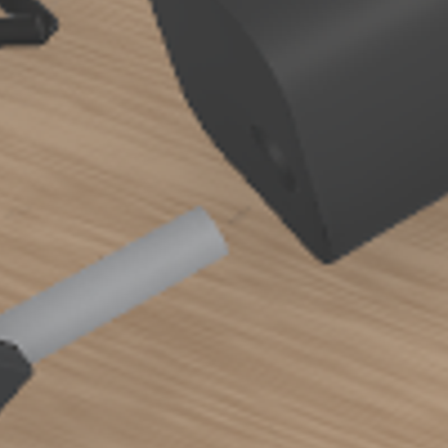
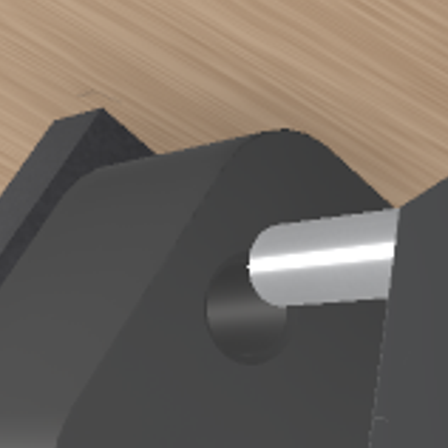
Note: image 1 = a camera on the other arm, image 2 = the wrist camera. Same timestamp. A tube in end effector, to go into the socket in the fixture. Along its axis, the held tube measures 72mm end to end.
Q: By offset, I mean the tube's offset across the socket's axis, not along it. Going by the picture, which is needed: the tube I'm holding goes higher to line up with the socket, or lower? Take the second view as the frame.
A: lower
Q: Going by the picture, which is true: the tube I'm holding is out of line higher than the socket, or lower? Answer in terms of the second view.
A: higher
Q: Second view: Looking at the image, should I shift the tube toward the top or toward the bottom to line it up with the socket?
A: Shift it toward the bottom of the image.
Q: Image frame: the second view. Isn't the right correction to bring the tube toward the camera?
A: No
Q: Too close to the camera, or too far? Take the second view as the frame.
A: Too close.
